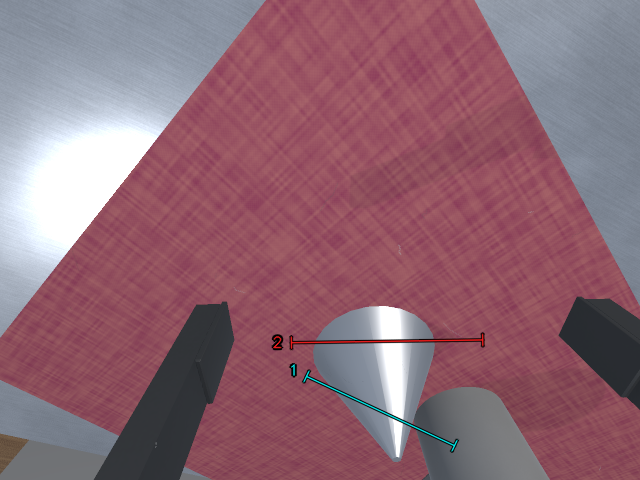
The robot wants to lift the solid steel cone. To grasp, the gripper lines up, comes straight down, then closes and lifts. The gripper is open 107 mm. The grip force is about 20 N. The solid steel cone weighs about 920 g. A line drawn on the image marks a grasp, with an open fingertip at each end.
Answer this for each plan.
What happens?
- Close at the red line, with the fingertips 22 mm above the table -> It slips out as the fingers close.
